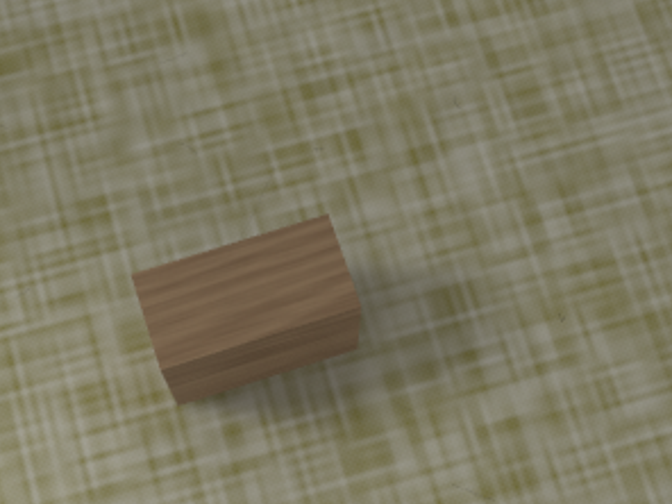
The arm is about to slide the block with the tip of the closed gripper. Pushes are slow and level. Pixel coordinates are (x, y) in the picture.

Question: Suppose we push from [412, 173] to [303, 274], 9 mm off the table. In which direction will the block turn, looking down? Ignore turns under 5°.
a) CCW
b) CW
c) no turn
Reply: c
